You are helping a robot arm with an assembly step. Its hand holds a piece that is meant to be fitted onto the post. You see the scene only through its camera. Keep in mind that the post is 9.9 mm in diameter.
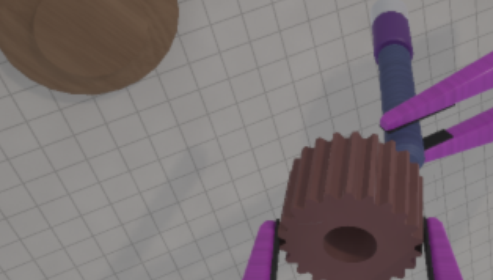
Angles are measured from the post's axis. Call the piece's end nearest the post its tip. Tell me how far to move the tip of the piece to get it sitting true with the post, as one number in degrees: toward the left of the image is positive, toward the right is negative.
5°
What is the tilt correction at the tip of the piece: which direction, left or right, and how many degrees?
Left, 5°
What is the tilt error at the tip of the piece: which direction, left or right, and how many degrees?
Right, 5°
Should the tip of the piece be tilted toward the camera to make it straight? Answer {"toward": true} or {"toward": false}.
{"toward": false}
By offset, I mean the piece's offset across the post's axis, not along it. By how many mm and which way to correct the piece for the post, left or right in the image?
11.4 mm right
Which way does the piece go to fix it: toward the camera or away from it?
Away from the camera, 18.8 mm.
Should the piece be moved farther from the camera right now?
Yes
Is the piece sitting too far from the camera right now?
No
